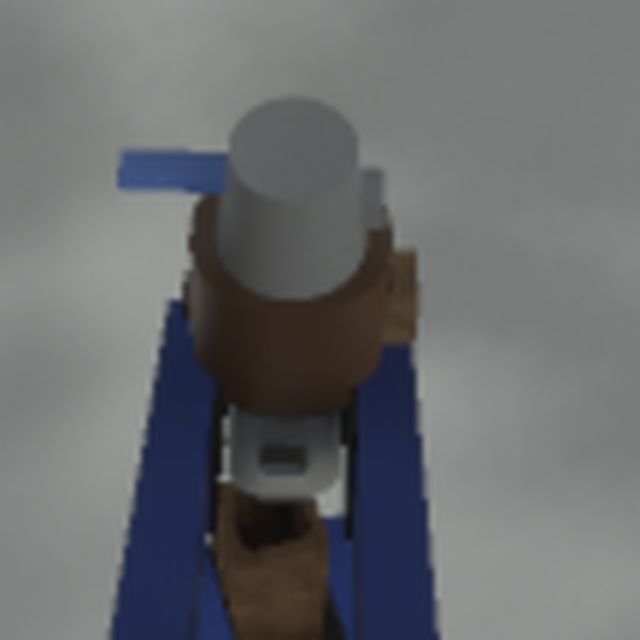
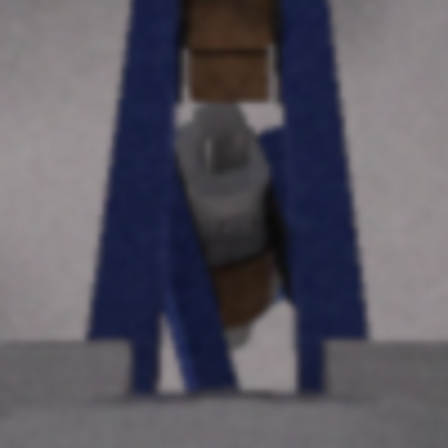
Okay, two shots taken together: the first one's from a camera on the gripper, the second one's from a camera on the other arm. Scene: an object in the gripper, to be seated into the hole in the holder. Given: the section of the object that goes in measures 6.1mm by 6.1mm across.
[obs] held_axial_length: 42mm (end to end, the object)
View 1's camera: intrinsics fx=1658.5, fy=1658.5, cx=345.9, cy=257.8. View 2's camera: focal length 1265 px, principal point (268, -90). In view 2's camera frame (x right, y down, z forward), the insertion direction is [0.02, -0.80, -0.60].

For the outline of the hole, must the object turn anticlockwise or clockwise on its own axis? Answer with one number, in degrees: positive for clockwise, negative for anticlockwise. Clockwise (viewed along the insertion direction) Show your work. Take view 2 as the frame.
Across its tip, its midline runs from (196, 124) to (243, 112)
Matched to the hole, that would run from (195, 118) to (245, 118)
So it's rolled about 19° clockwise
So: -19
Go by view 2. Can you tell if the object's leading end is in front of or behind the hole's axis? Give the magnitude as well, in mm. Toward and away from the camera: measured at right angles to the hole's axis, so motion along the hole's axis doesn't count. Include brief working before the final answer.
View 2: tip at (220, 118), hole at (230, 74)
View 1: tip at (283, 475), hole at (269, 515)
Let g be the gap along the axis, d the offset away from view 2's camera, and s the offset to the right in view 2
s ≈ -1.2 mm
In view 2 it looks 5.4 mm out along the axis: 0.71 g - 0.7 d = 5.4
In view 1 it looks 3.7 mm out along the axis: 0.53 g + 0.81 d - 0.25 s = 3.7
Solving: g = 7.1 mm, d = -0.5 mm
So: in front, 0.5 mm
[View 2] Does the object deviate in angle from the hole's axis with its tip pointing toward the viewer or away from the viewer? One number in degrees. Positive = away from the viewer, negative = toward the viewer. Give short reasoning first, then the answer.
Tip at (220, 118)
30 mm back along its center line: (220, 266)
If it were straight, that would be at (220, 269)
The difference has a component of 2.9 px away from the viewer
At about 5.97 px/mm, that's 2.9 / 5.97 = 0.5 mm
Its tail end leans asin(0.5 / 30) = 1° that way, so its tip points toward the viewer
So: -1
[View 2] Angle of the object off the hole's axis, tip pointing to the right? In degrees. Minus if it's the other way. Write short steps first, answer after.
Tip at (220, 118)
30 mm back along its center line: (220, 266)
If it were straight, that would be at (220, 269)
The difference has a component of 0.1 px to the left
At about 7.22 px/mm, that's 0.1 / 7.22 = 0.0 mm
Its tail end leans asin(0.0 / 30) = 0° that way
So: 0
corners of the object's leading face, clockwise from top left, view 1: (252, 447), (317, 449), (315, 504), (249, 502)
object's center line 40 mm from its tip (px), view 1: (293, 171)
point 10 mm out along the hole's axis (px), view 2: (229, 131)
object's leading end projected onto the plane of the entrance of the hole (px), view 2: (220, 77)
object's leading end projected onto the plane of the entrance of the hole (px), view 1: (282, 516)
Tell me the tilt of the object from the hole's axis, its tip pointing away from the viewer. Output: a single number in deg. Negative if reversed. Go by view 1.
-1
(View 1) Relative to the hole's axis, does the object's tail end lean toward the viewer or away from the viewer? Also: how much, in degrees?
away, 1 degree
